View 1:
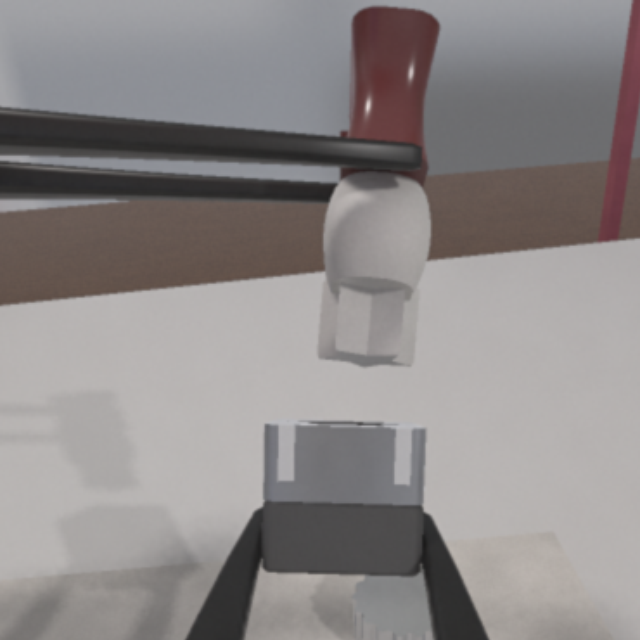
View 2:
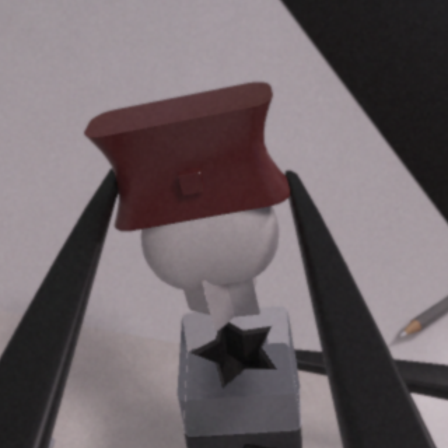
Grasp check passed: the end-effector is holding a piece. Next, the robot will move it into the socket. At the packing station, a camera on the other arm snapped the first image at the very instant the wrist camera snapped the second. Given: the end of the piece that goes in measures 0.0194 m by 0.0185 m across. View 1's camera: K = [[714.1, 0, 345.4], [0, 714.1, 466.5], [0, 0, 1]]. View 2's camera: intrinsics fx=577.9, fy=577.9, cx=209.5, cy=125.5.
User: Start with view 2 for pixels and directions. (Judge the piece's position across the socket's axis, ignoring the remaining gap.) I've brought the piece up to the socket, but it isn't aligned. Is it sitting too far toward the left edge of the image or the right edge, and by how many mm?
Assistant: The left edge, 1 mm

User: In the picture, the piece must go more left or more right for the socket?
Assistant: More right

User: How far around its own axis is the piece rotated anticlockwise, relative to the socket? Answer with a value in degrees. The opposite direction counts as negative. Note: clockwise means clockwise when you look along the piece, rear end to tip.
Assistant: 0.2
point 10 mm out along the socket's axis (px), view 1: (347, 371)

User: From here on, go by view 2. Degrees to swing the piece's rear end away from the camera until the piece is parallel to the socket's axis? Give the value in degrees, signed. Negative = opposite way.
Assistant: -3.5
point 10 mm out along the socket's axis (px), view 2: (233, 321)
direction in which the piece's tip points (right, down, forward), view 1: [-0.08, 1.00, -0.02]
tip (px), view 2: (227, 304)
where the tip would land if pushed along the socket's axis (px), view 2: (231, 339)
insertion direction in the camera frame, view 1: [-0.03, 0.99, 0.10]
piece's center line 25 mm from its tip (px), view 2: (207, 223)
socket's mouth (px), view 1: (345, 423)

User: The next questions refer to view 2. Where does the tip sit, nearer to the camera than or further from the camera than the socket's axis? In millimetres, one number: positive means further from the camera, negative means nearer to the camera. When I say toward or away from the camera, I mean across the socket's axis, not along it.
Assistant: 4

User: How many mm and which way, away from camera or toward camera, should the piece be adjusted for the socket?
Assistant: 4 mm toward the camera.
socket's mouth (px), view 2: (236, 349)
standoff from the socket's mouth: 12 mm

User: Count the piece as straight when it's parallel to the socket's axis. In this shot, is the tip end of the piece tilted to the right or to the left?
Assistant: It's tilted to the right.

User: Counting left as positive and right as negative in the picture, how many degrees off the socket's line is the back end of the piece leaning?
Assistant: 6.5°
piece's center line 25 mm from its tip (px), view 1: (376, 232)
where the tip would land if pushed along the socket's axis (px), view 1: (363, 423)
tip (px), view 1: (365, 360)
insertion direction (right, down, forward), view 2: [0.10, 0.89, 0.44]

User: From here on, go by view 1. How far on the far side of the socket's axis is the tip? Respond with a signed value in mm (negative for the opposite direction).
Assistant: 1

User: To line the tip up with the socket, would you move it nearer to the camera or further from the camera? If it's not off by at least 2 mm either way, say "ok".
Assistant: ok

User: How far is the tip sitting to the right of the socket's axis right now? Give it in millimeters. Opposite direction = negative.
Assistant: 4
